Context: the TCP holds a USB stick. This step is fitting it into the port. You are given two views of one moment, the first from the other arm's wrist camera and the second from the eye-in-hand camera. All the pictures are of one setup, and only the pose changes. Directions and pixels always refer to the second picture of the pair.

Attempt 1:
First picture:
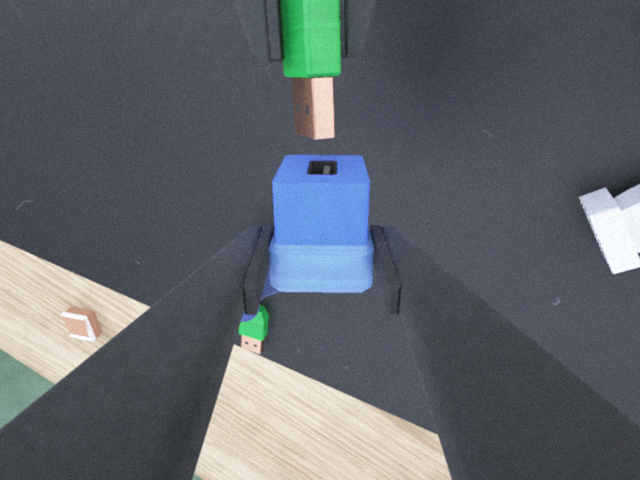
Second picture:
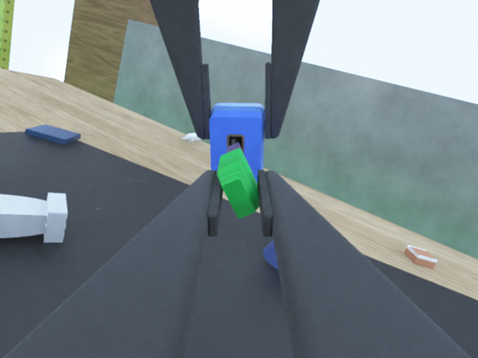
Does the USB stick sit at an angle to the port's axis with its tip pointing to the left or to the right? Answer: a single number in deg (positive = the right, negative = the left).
-2

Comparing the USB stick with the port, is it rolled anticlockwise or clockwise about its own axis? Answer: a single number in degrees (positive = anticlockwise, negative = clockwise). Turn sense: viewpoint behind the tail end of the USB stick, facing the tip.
+25

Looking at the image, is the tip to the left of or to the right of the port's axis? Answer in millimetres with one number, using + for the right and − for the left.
+1.9

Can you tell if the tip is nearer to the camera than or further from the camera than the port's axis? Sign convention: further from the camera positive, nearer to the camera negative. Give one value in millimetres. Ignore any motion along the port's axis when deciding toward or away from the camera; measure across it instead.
+0.1

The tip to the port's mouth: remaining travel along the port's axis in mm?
6.8 mm

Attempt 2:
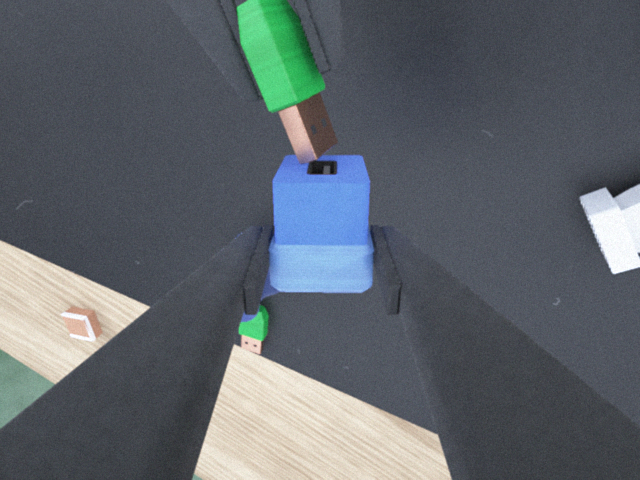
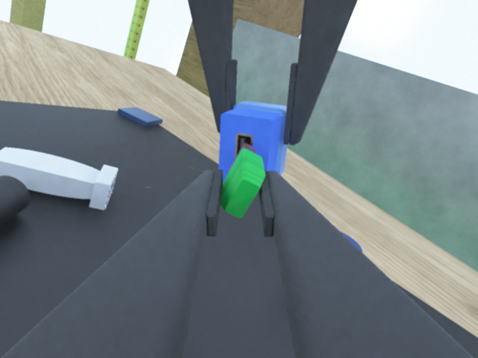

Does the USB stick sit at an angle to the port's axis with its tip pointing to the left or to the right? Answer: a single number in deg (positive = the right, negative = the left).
-21

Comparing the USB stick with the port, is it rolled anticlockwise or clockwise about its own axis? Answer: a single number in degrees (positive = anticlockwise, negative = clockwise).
-25

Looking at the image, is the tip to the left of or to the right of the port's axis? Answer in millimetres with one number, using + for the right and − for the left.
+0.5

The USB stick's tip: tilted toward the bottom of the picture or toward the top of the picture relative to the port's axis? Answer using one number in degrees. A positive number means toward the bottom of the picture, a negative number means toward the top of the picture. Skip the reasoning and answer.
-1

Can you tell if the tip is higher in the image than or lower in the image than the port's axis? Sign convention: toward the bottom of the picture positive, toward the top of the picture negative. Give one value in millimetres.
+1.7

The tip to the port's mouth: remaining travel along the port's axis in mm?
2.7 mm

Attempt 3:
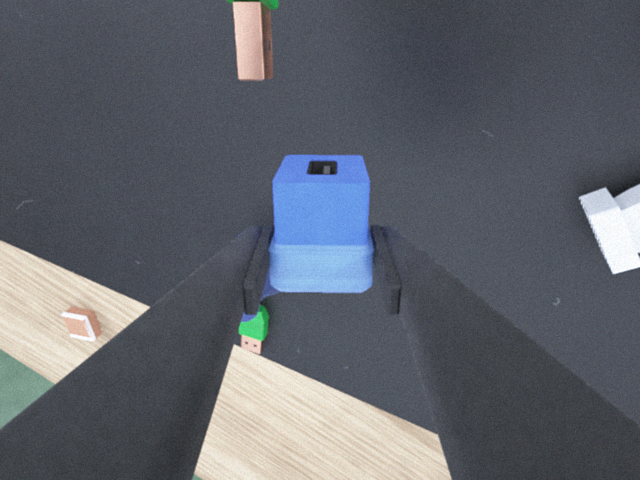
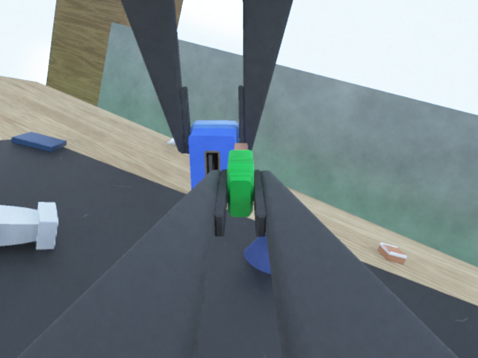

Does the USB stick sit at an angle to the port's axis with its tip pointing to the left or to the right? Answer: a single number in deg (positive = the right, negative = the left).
0

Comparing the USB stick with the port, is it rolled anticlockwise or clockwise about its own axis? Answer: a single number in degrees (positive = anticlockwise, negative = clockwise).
0

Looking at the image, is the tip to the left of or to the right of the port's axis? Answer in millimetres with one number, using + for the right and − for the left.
+10.3

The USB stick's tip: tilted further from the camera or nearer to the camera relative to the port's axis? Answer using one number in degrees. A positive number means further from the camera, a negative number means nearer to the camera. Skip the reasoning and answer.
0

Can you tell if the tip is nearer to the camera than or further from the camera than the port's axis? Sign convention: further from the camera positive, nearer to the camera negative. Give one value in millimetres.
-11.2

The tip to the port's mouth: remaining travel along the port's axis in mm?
18.5 mm
